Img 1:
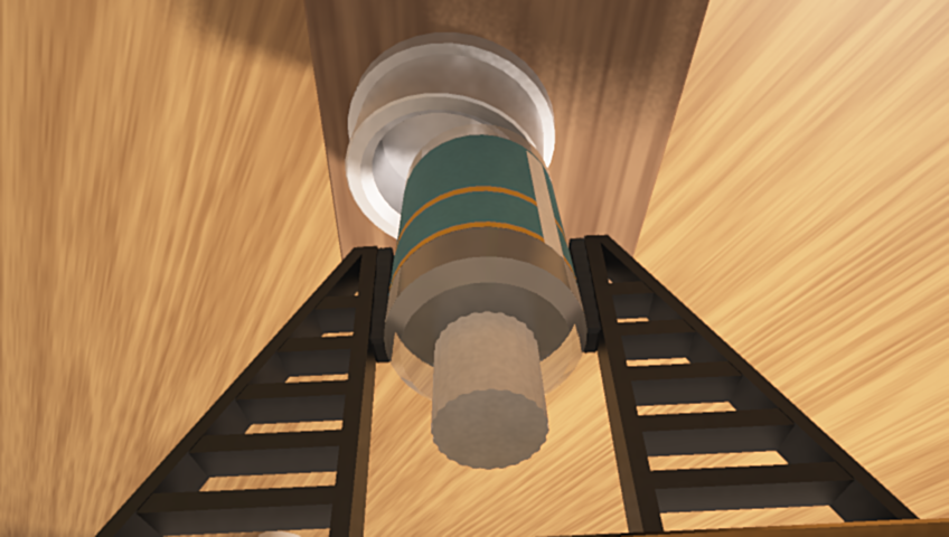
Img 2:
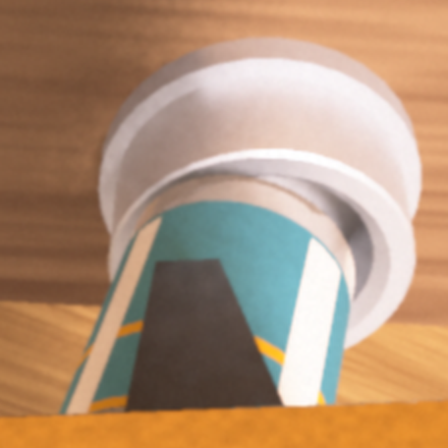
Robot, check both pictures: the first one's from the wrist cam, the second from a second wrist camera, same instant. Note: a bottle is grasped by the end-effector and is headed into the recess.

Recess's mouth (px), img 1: [444, 182]
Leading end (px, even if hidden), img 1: [478, 187]
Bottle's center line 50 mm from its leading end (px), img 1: [488, 407]
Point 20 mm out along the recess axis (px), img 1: [431, 263]
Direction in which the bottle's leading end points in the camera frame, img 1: [-0.02, -0.57, 0.82]
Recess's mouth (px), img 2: [260, 275]
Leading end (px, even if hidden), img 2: [243, 260]
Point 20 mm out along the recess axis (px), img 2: [264, 416]
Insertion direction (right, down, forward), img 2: [0.03, -0.81, 0.58]
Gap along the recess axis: 3.9 mm
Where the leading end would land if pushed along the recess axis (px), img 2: [243, 235]
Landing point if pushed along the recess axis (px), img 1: [479, 173]
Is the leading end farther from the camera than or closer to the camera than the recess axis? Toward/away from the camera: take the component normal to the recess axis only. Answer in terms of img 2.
Closer
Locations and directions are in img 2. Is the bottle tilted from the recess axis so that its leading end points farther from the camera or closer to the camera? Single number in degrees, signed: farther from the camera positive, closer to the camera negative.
+6
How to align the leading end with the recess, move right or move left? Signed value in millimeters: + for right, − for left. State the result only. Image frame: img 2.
+1.8
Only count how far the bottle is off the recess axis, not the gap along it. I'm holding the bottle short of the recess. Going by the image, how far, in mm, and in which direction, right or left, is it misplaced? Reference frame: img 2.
1.8 mm, left
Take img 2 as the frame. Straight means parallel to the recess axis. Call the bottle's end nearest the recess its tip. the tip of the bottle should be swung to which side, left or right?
left
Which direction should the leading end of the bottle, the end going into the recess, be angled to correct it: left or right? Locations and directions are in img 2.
left
